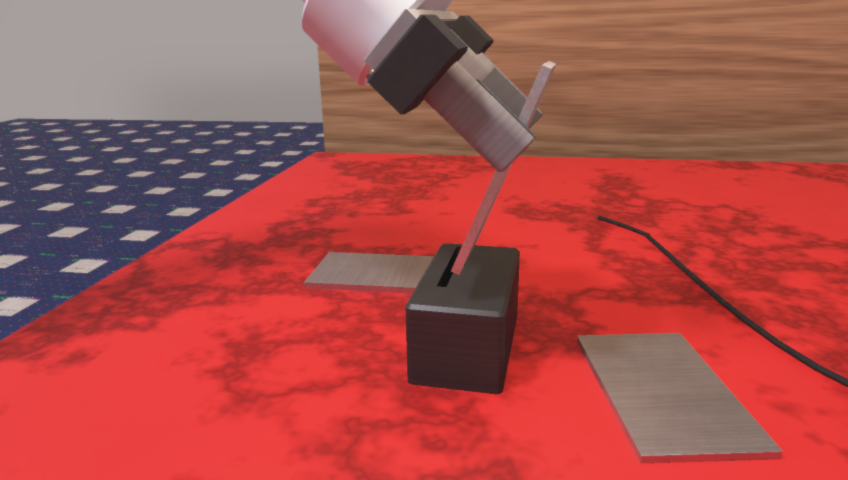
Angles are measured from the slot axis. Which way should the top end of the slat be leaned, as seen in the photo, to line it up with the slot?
Left
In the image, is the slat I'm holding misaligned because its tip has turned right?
No
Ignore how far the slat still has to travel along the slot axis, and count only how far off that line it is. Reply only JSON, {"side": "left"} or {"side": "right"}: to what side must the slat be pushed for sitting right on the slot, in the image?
{"side": "left"}
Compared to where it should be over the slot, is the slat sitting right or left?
right
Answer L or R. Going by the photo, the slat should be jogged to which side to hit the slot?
L
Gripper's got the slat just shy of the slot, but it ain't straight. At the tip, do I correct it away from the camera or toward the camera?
Toward
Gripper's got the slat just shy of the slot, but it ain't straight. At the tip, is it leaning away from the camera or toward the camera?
Away
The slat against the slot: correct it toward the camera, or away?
away
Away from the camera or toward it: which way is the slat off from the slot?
toward
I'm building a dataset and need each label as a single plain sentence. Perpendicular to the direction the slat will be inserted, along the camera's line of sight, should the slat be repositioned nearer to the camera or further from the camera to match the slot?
It should be repositioned further from the camera.
